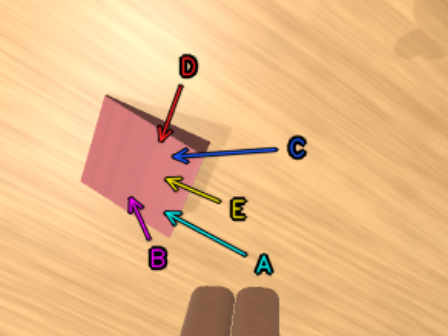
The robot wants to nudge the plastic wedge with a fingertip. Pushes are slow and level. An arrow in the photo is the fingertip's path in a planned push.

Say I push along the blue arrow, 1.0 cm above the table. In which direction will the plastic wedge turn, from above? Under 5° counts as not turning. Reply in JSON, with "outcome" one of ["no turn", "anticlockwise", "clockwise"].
{"outcome": "anticlockwise"}
